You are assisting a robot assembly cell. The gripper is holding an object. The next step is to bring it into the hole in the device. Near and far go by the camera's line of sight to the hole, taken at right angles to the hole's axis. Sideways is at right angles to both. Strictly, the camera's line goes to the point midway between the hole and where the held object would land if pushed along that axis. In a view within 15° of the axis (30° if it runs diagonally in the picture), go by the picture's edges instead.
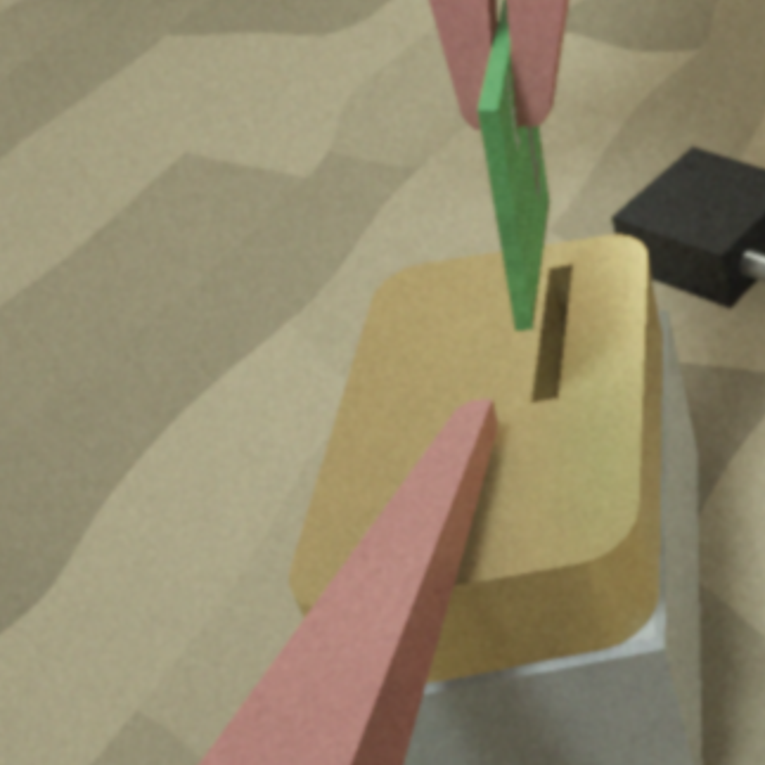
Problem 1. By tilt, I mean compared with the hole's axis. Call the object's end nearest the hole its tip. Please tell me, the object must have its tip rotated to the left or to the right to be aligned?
To the right.
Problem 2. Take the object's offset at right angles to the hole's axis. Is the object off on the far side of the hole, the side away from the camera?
No
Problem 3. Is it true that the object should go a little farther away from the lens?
Yes
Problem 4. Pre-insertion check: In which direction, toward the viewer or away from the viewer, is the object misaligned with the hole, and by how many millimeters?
Toward the viewer, 0.9 mm
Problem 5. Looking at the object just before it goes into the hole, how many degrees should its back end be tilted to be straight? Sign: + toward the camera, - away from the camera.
-2.5°
